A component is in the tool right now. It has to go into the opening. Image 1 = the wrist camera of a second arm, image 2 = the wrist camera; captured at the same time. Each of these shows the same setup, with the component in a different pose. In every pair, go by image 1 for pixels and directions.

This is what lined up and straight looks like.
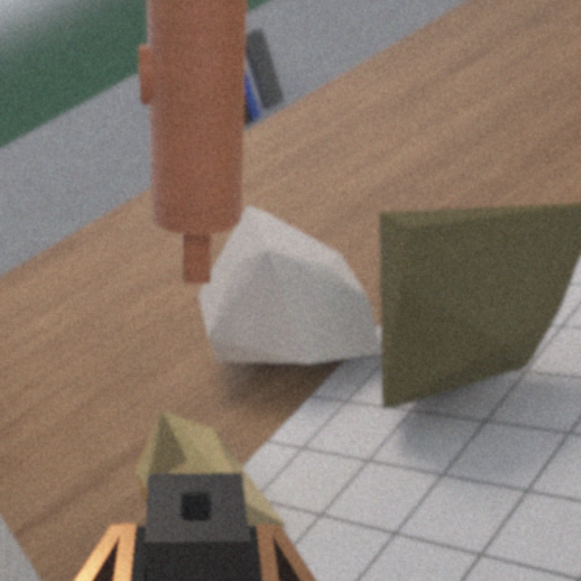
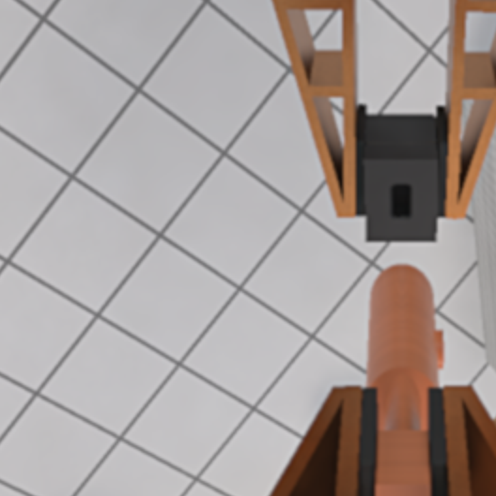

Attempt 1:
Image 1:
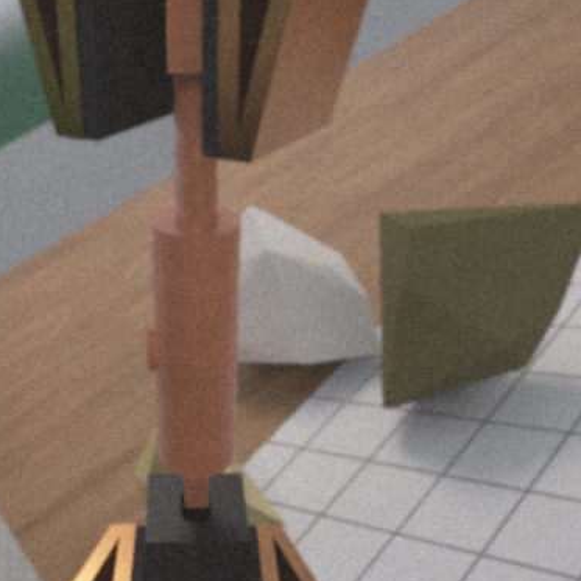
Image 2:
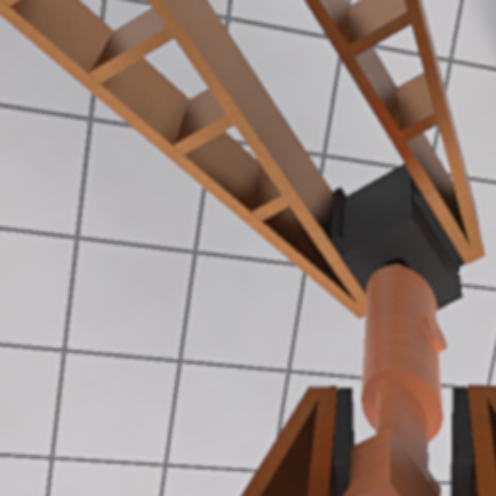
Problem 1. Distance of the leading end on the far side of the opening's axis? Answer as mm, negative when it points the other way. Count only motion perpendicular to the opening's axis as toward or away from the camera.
-0.1

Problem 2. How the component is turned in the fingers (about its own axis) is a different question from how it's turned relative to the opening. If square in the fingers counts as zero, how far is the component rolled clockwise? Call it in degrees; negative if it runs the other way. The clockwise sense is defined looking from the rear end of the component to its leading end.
-30

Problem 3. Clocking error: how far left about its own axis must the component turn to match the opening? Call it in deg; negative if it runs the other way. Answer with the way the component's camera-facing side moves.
0

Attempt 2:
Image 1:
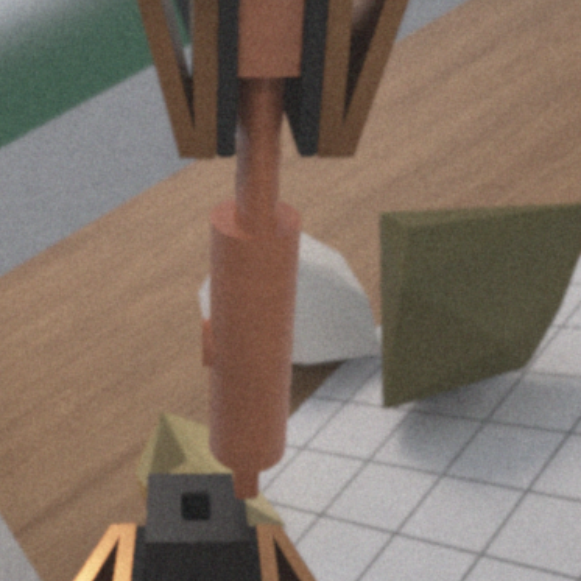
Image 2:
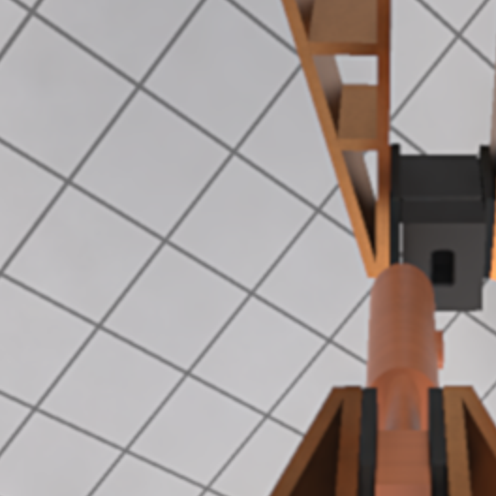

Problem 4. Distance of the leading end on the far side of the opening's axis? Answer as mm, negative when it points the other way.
0.9

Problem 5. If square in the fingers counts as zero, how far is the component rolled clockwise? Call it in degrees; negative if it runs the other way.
0

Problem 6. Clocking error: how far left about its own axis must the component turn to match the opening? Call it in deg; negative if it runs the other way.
0

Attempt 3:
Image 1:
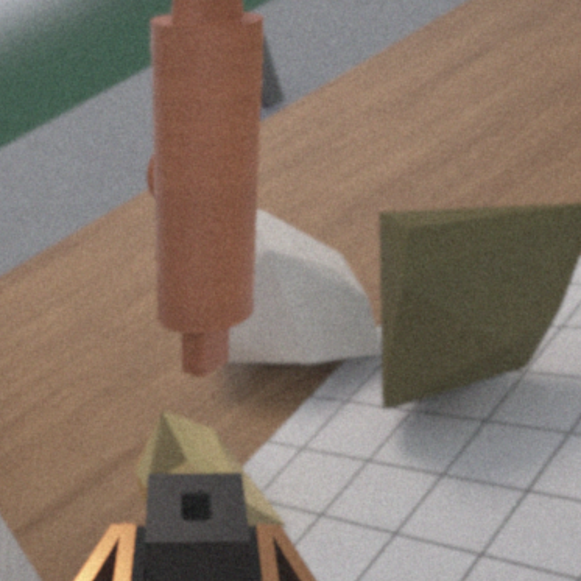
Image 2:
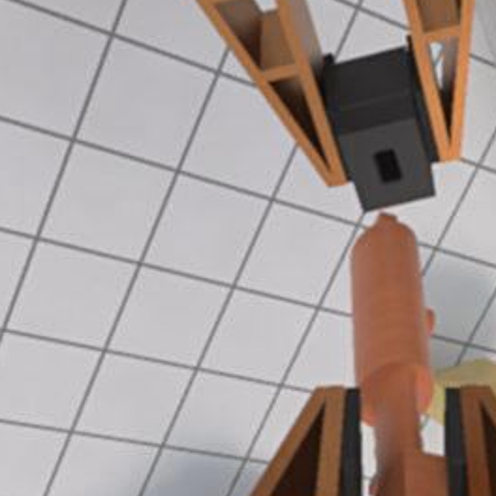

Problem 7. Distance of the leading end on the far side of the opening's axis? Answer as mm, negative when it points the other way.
-3.8

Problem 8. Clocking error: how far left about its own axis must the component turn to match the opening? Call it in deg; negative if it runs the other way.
-35

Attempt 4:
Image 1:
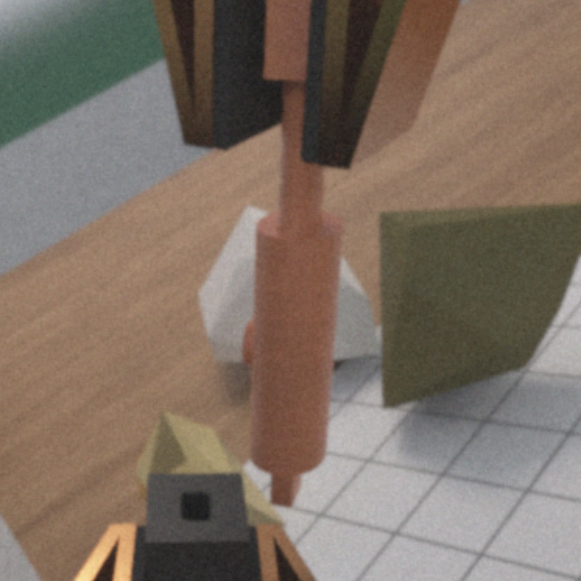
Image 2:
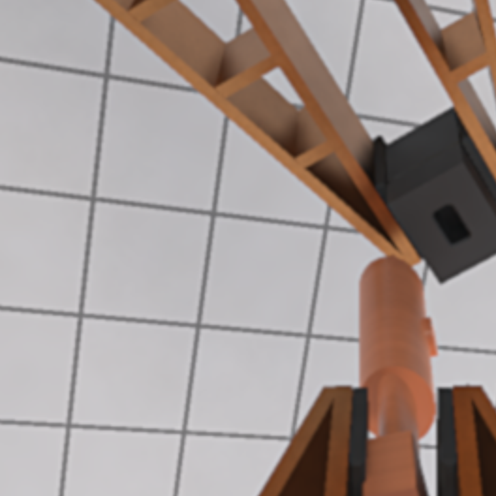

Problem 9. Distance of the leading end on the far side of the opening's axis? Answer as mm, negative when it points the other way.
2.6

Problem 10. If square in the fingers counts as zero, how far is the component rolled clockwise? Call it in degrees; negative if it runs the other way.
-12

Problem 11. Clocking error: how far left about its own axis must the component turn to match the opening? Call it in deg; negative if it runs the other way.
-19

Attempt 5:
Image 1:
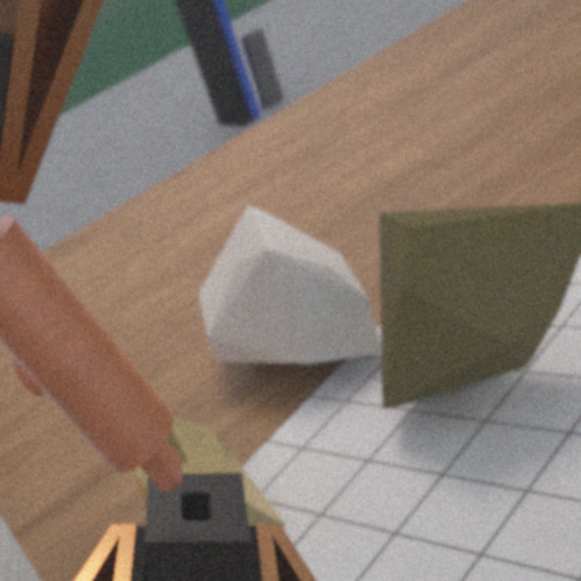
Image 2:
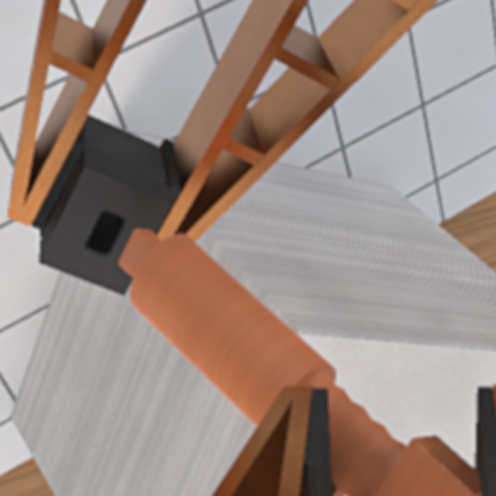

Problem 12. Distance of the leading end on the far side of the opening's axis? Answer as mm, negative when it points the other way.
-2.0

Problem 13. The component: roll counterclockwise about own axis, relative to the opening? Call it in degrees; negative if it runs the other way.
0
